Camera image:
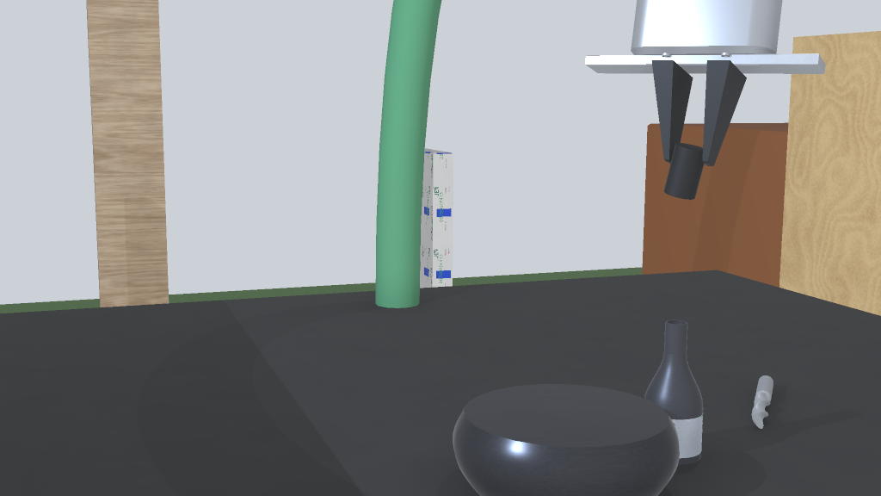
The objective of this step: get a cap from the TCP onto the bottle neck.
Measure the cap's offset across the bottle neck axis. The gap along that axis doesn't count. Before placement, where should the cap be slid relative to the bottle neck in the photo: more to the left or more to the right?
It should be slid more to the right.

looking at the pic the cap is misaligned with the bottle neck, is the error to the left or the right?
to the left

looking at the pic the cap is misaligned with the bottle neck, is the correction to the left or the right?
to the right

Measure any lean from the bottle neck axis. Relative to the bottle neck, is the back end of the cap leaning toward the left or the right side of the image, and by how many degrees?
Toward the right side, 12 degrees

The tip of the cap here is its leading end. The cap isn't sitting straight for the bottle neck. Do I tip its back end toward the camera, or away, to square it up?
Away

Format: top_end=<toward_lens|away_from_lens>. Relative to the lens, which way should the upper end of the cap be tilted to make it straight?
top_end=away_from_lens
